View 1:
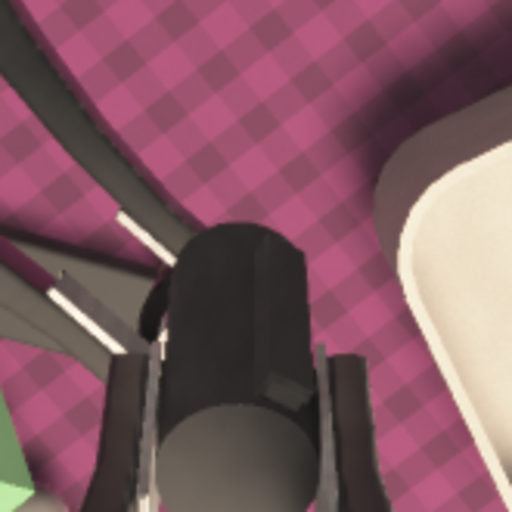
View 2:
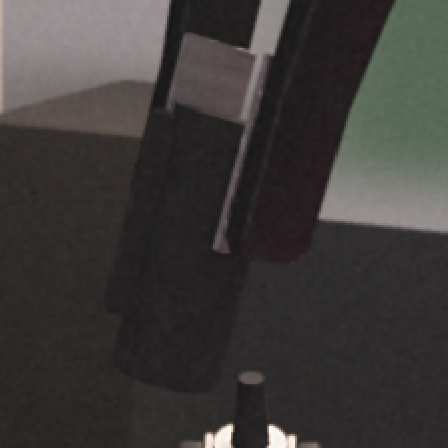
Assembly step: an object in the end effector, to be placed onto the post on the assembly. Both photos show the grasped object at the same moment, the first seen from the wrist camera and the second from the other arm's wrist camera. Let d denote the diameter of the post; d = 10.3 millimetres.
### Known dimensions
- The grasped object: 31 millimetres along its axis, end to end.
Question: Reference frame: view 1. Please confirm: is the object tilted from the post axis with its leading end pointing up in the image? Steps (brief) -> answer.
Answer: Leading end at (239, 280)
30 mm back along its center line: (237, 465)
If it were straight, that would be at (227, 338)
The difference has a component of 132.8 px down in the image
At about 12.49 px/mm, that's 132.8 / 12.49 = 10.6 mm
Its rear end leans asin(10.6 / 30) = 21° that way, so its leading end points up in the image
Answer: Yes
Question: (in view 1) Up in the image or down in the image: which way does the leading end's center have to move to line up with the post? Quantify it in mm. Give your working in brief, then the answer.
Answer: Leading end at (239, 280), post at (193, 377)
Gap along the axis ≈ 2.4 mm
Pushed straight on, it lands at (240, 277)
Its miss has a component of 100.7 px up in the image
Scale that way ≈ 10.13 px/mm
Offset = 100.7 / 10.13 = 9.9 mm
Answer: Down, 9.9 mm
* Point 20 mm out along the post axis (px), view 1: (180, 425)
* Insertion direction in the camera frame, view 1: [0.04, -0.06, 1.00]
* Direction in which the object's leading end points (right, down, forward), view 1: [0.01, -0.41, 0.91]
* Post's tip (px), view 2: (251, 377)
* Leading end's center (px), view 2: (164, 372)
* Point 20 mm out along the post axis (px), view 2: (253, 227)
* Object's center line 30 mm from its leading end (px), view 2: (228, 128)
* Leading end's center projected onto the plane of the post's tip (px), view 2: (164, 390)
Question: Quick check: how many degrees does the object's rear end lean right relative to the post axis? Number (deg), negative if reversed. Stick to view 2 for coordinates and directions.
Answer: 15
